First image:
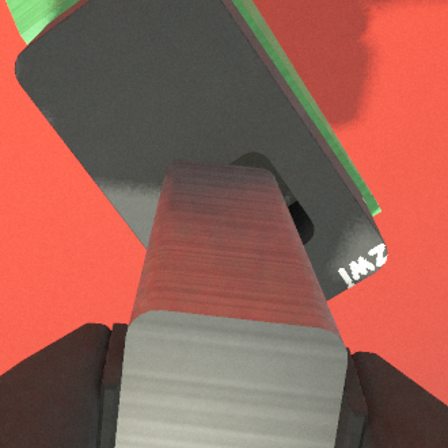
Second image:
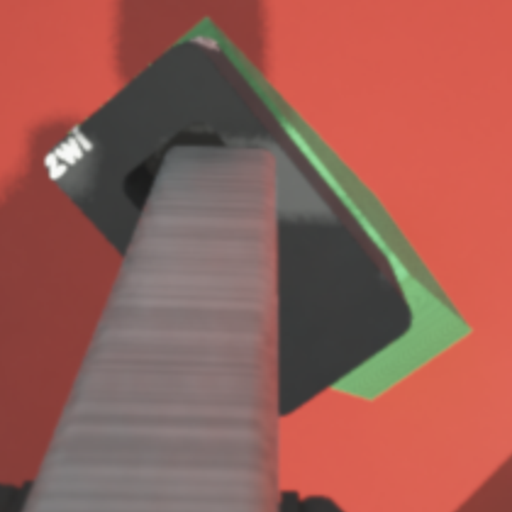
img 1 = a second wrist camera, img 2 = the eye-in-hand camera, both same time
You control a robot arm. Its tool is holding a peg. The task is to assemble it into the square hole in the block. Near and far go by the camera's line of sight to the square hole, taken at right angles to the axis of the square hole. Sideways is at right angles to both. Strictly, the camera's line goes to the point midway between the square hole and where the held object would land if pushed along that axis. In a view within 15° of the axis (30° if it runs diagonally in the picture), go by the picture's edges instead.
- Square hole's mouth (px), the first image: [242, 220]
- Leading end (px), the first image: [216, 218]
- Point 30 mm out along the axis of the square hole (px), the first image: [248, 274]
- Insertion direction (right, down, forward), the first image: [0.06, -0.37, 0.93]
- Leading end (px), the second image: [220, 199]
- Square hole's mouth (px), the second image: [194, 192]
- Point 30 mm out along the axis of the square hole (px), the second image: [176, 230]
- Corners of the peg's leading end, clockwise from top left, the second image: [164, 145], [276, 149], [272, 249], [166, 245]
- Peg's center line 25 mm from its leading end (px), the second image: [211, 247]
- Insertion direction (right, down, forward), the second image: [0.00, -0.29, 0.96]
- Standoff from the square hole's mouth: 2.0 mm
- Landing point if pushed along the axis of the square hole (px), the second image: [220, 196]
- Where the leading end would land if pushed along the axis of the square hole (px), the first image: [215, 215]
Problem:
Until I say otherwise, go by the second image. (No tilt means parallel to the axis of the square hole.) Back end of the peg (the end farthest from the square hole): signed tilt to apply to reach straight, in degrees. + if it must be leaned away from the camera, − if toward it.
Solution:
-7°
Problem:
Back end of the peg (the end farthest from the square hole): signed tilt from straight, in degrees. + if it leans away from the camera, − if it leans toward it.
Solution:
7°
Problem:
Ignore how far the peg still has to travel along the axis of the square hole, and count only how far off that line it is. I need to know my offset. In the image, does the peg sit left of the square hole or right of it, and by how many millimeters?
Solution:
Right of it, 6.0 mm
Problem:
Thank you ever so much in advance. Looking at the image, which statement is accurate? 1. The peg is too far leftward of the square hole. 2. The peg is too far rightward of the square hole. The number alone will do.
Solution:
2
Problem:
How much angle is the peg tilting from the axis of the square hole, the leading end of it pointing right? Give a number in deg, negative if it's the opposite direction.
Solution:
-4
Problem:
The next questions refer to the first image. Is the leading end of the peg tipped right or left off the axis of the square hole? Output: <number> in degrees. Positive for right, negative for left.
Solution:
-1
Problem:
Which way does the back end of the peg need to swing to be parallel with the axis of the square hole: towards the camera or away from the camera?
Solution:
Away
